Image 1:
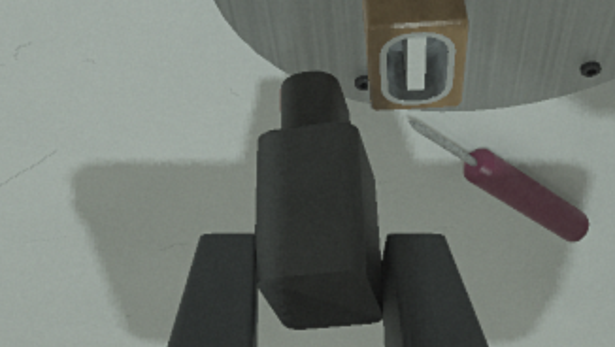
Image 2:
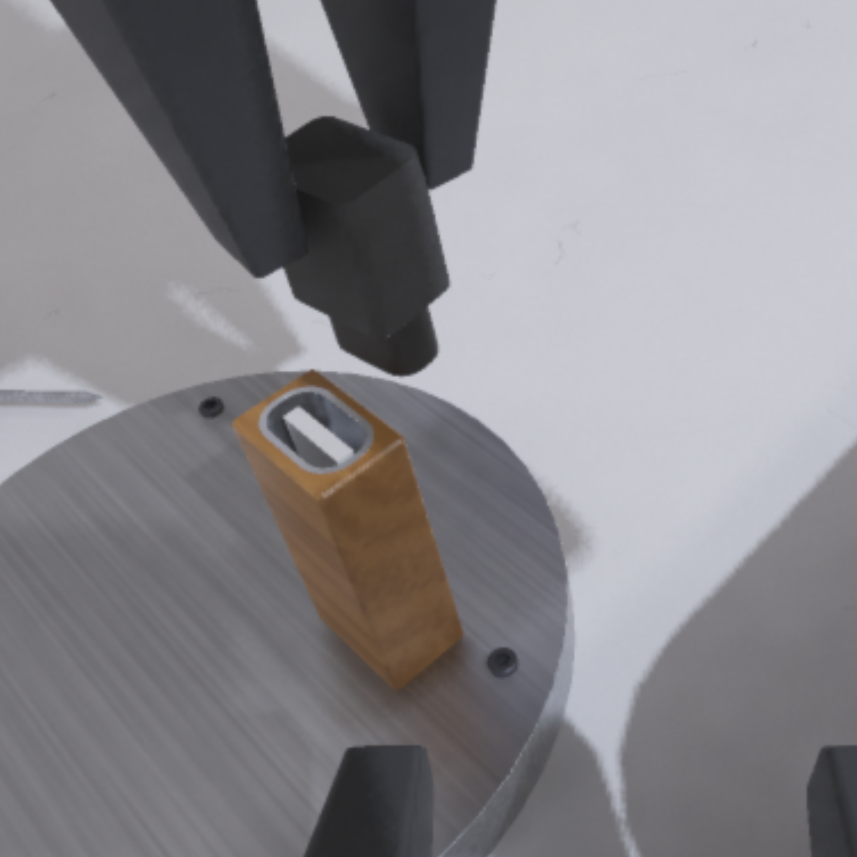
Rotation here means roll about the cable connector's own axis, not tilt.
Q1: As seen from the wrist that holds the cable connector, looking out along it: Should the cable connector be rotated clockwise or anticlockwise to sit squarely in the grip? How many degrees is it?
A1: clockwise, 14°
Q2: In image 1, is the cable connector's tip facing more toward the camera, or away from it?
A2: away
